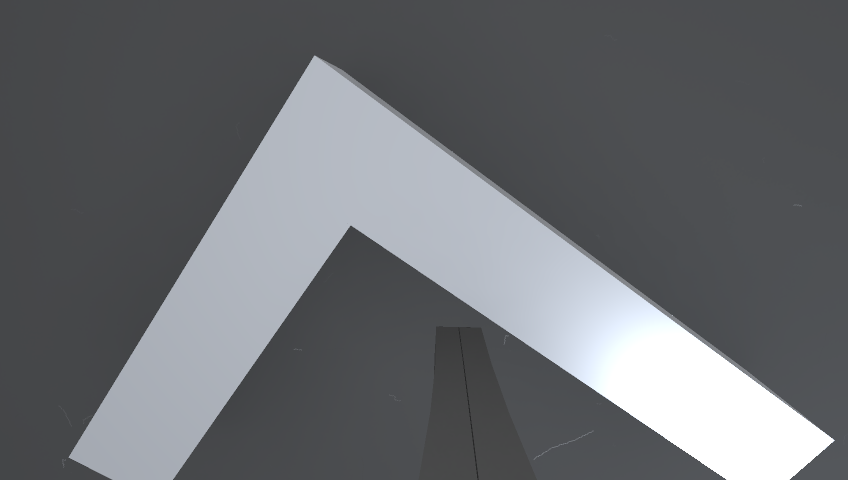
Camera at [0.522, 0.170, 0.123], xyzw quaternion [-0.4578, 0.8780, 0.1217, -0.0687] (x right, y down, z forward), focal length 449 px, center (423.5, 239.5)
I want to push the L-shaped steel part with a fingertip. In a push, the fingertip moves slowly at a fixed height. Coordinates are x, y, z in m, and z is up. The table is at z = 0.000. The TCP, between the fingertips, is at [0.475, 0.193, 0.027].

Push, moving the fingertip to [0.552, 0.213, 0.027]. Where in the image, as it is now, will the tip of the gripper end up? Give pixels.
[165, 113]

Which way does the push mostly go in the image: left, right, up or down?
left

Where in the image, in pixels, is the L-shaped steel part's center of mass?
[430, 299]

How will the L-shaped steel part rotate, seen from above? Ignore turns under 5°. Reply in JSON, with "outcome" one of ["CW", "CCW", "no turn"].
{"outcome": "no turn"}

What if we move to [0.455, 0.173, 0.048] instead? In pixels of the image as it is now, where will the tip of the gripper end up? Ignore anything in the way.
[605, 411]
